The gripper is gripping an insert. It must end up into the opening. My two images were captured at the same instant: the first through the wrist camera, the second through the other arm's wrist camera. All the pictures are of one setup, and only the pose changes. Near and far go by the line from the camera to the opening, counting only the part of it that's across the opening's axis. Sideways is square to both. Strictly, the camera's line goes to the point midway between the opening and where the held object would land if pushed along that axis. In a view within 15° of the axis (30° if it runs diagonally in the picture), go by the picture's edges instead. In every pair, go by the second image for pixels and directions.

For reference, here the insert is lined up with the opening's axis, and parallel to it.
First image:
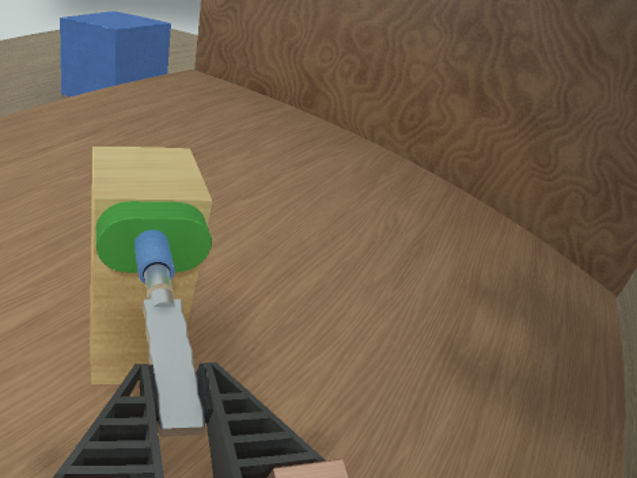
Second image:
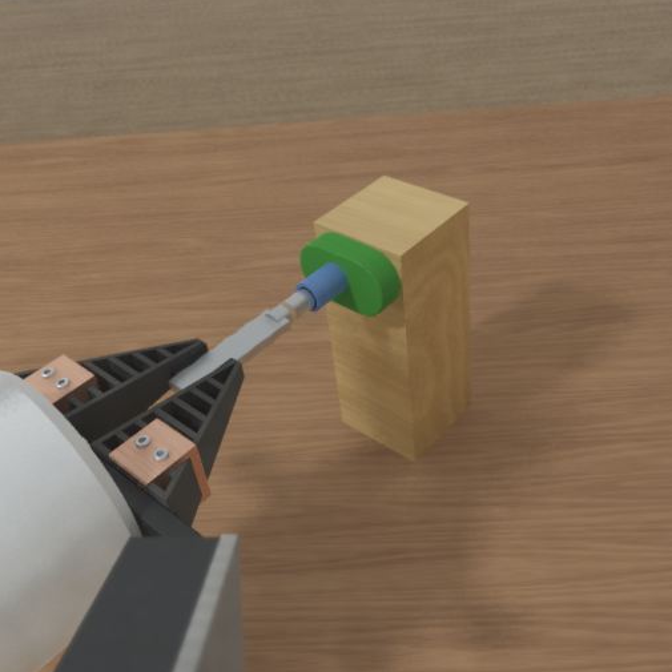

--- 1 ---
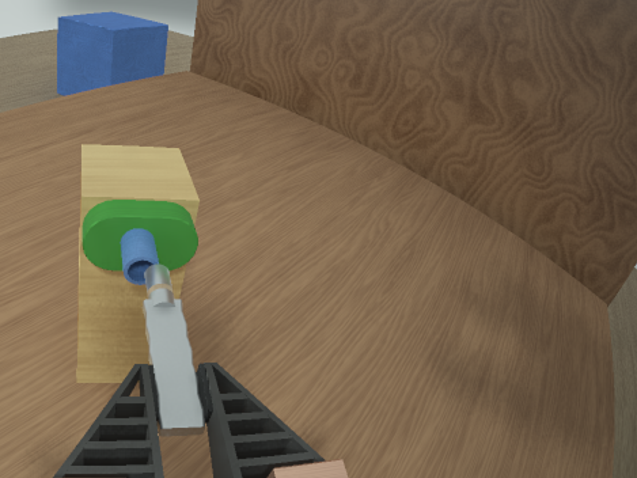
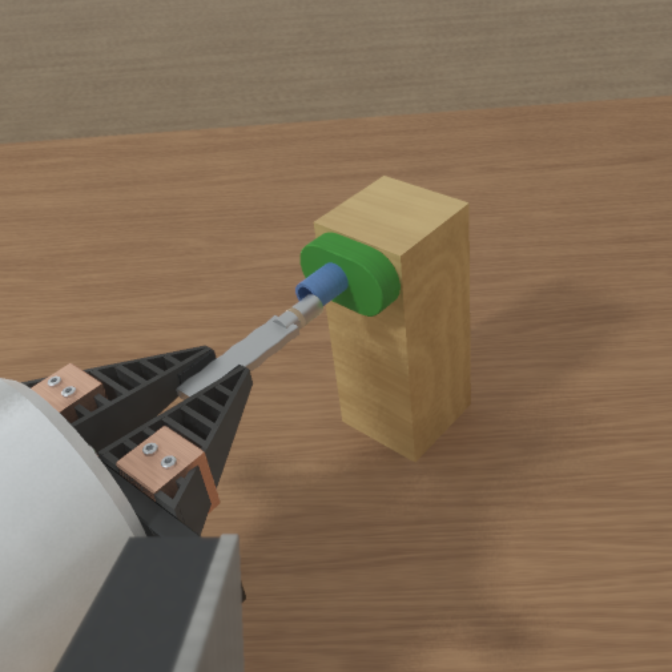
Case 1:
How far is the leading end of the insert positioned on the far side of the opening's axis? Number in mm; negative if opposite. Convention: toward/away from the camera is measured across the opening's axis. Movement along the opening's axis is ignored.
-3.4

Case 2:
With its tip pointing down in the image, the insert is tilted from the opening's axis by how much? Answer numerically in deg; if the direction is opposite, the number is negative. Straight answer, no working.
0
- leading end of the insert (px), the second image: [315, 303]
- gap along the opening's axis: 0.9 mm

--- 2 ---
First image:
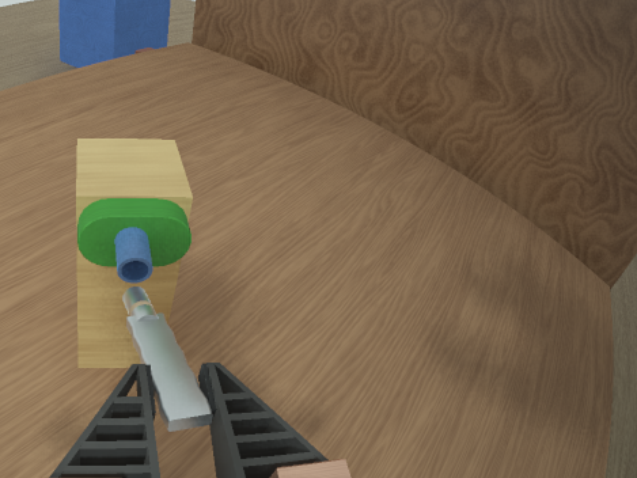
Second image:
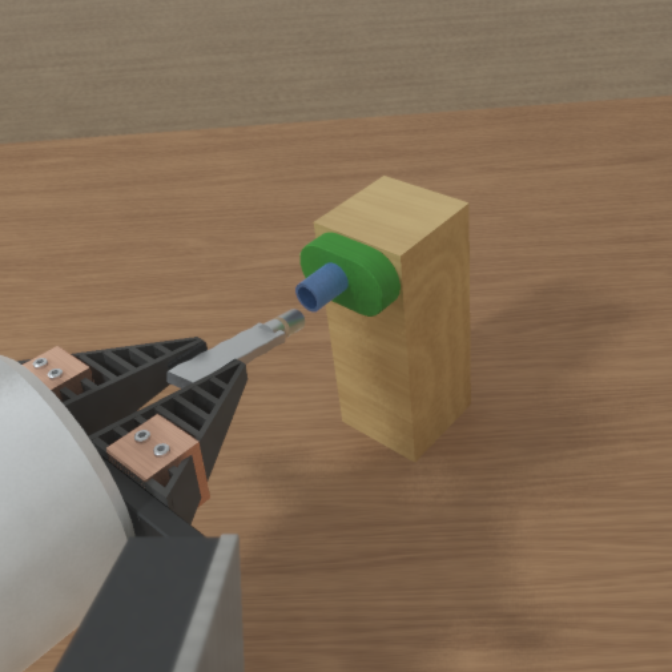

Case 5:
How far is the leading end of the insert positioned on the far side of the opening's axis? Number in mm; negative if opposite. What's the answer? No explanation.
+4.1

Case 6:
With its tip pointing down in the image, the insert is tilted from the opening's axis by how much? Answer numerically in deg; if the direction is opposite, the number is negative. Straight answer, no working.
+6
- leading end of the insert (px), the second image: [296, 319]
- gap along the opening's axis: 6.4 mm
